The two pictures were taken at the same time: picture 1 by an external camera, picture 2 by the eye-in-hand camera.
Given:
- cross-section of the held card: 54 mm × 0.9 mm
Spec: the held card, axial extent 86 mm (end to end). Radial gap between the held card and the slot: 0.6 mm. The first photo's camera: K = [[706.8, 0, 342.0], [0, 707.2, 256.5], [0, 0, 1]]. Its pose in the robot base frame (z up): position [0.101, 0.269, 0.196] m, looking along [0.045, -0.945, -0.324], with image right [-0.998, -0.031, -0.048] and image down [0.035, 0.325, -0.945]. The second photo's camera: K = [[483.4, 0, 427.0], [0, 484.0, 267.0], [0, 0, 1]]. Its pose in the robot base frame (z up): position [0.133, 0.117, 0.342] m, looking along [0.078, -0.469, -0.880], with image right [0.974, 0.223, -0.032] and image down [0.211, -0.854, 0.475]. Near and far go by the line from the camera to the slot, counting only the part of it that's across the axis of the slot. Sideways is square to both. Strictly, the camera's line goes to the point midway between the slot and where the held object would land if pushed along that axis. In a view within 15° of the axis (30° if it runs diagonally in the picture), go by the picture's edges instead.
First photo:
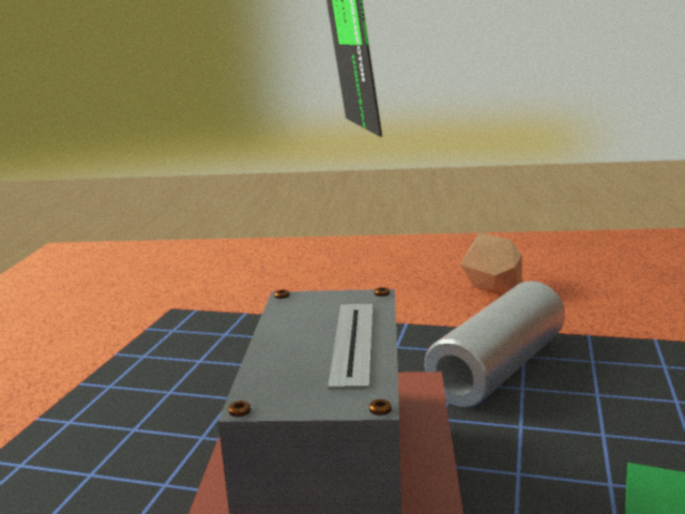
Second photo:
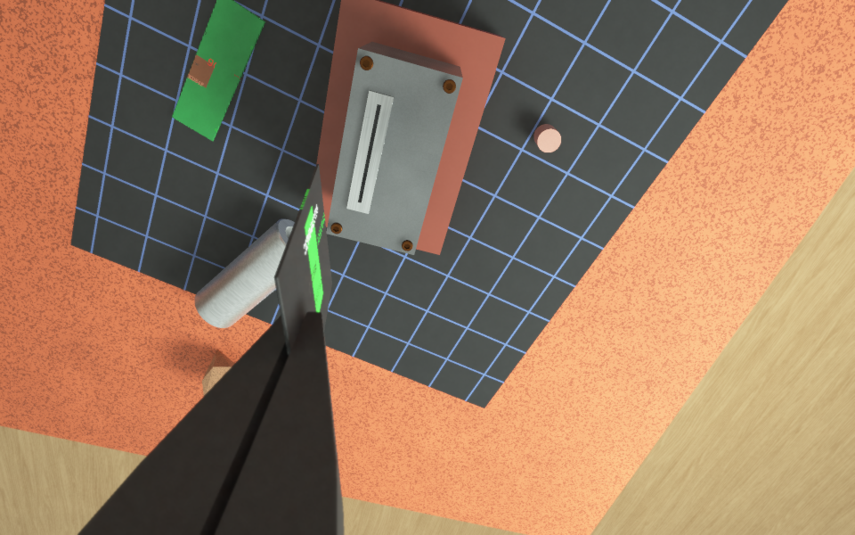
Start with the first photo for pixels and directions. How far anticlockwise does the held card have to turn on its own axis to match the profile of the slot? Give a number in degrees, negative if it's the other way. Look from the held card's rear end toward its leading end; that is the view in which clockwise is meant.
-14
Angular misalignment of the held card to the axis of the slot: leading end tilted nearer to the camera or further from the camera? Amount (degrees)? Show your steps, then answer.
If it were straight, the held card would be seen about 81° from end-on
It's seen about 81° from end-on
Its rear end leans 81 - 81 = 0°
Answer: 0°
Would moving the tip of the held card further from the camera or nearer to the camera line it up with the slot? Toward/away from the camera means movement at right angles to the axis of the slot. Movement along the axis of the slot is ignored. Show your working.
The first photo: leading end at [362, 127], slot at [353, 339]
The second photo: leading end at [324, 227], slot at [368, 156]
Let g be the gap along the axis, d the offset away from the first photo's camera, and s the offset to the right in the first photo
s ≈ 6.4 mm
In the first photo it looks 71.6 mm out along the axis: 0.9 g + 0.43 d - 0.01 s = 71.6
In the second photo it looks 34.4 mm out along the axis: 0.3 g + 0.91 d + 0.29 s = 34.4
Solving: g = 74.2 mm, d = 11.3 mm
Answer: nearer
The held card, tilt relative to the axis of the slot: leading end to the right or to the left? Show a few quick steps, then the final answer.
Leading end at [362, 127]
30 mm back along its center line: [348, 35]
If it were straight, that would be at [358, 34]
The difference has a component of 10.8 px to the left
At about 3.07 px/mm, that's 10.8 / 3.07 = 3.5 mm
Its rear end leans asin(3.5 / 30) = 7° that way, so its leading end points to the right
Answer: right
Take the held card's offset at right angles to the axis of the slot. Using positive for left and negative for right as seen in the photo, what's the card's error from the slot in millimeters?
-6.4 mm
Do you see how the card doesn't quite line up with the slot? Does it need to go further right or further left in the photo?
It needs to go further left.
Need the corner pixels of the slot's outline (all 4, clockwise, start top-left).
[353, 309], [358, 309], [352, 376], [346, 376]
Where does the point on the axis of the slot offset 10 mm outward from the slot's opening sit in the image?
[351, 314]
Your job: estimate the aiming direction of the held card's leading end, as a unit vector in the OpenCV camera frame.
[0.16, 0.93, 0.32]
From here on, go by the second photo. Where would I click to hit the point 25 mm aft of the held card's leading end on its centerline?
[318, 256]
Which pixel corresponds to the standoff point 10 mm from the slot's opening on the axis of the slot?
[366, 161]
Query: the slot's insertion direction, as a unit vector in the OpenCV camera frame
[0.03, -0.47, 0.88]
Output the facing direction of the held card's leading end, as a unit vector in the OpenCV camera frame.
[-0.08, -0.49, 0.87]
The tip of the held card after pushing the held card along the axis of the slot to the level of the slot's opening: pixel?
[354, 173]
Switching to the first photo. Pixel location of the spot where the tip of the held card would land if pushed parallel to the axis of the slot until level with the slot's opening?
[370, 326]
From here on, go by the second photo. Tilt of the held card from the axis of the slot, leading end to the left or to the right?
left
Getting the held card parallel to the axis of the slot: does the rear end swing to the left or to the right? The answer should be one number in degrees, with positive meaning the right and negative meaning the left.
-6
